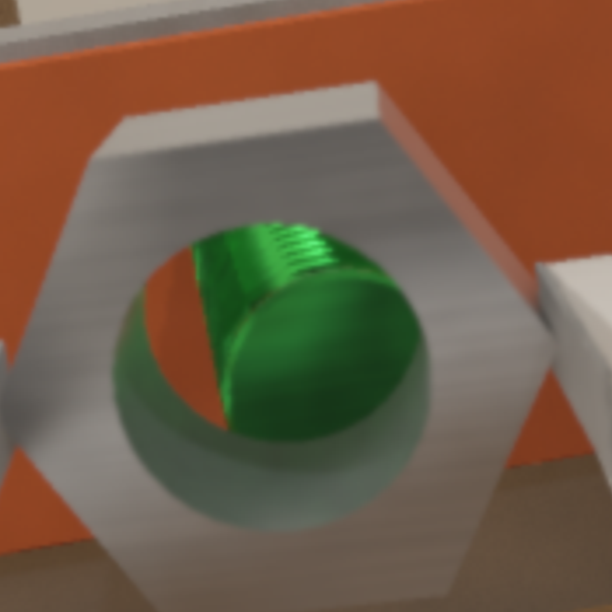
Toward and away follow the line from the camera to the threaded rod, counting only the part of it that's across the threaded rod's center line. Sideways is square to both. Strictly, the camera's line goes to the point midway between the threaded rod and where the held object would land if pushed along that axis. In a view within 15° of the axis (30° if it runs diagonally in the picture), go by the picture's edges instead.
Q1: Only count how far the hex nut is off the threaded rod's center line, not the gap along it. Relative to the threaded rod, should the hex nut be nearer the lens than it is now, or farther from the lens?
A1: Farther

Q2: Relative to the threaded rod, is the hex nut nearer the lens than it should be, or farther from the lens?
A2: Nearer

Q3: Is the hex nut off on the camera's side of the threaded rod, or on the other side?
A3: the camera's side

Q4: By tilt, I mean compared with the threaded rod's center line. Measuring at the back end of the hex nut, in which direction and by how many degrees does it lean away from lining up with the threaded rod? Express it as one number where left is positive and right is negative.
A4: +7°

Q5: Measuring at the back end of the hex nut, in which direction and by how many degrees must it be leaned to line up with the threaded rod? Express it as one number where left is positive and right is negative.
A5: -7°

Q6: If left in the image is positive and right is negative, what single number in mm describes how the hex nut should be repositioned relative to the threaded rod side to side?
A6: -3 mm

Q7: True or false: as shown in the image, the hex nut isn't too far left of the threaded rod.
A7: False

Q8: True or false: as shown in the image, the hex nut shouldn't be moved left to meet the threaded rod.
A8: True
